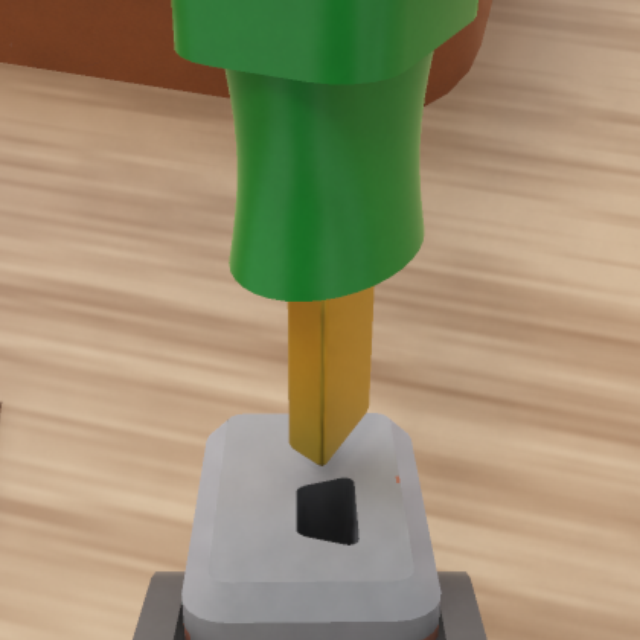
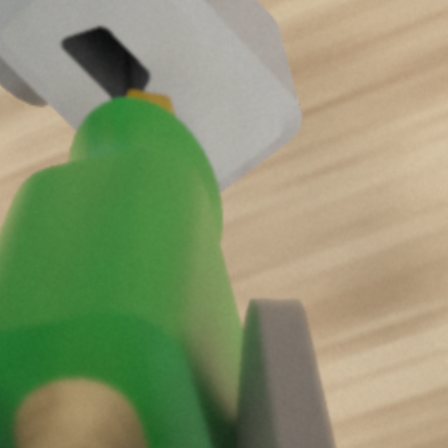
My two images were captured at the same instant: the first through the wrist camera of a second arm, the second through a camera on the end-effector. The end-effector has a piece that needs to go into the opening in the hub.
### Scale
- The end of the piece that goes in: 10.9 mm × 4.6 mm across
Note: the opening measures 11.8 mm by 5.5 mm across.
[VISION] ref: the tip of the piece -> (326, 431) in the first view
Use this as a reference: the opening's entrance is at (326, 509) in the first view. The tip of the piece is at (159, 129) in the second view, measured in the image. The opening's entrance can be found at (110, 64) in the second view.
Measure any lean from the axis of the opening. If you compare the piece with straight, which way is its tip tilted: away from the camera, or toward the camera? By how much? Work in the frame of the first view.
Away from the camera, 8 degrees
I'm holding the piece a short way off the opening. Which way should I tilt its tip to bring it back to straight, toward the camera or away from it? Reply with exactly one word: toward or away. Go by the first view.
toward
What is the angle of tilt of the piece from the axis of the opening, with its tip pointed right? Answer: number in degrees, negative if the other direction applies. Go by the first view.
-1
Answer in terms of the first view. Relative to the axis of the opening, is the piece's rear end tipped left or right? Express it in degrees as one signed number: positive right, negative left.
1
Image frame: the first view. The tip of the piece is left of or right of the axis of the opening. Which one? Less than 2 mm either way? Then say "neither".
neither
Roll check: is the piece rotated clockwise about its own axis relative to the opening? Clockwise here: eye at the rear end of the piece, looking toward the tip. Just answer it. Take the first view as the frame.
yes
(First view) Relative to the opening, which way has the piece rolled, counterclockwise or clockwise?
clockwise
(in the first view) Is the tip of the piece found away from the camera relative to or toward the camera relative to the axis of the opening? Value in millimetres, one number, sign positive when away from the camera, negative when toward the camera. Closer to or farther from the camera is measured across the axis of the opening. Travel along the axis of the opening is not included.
8.4
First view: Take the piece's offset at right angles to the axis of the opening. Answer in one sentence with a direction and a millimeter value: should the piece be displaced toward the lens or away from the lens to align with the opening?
It should be displaced 8.4 mm toward the lens.
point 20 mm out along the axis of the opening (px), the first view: (327, 301)
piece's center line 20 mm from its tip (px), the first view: (329, 239)
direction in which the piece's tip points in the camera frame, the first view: [-0.01, 0.80, 0.60]
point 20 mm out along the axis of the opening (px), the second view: (109, 147)
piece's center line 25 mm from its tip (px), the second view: (140, 223)
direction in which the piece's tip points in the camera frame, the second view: [0.09, -0.37, 0.92]
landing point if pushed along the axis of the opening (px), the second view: (158, 115)
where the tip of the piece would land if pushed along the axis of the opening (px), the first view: (326, 465)
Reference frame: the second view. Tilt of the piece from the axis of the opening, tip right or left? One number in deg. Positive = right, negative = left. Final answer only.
6
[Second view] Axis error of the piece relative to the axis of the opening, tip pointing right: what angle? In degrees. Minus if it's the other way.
6
